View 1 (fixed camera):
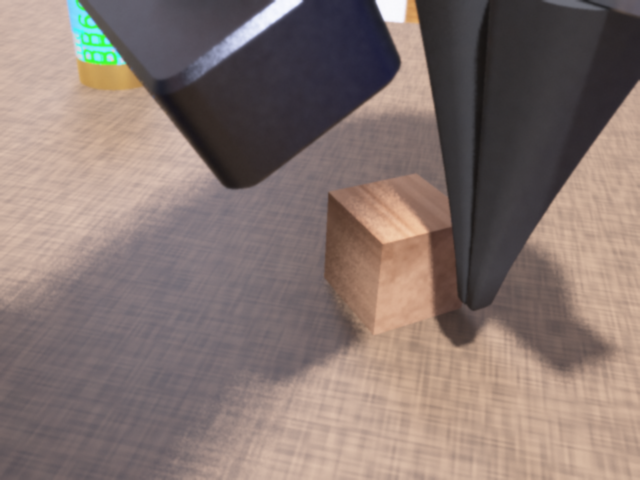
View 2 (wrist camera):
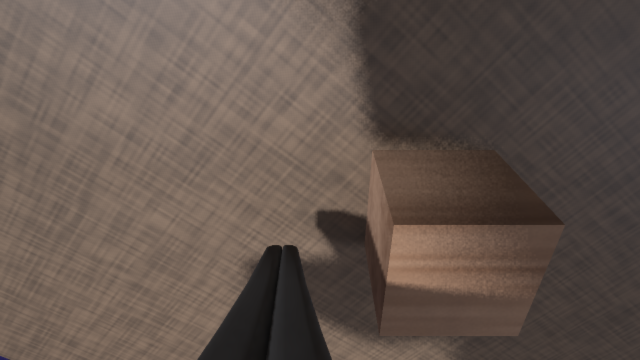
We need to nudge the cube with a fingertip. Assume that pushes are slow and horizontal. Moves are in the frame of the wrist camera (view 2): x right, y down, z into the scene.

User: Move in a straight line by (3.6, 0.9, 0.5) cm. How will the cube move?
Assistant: It slides, and turns counterclockwise by about 25° (seen from above).

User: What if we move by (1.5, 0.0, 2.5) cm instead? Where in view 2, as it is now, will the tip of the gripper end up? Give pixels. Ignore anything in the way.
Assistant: (339, 237)
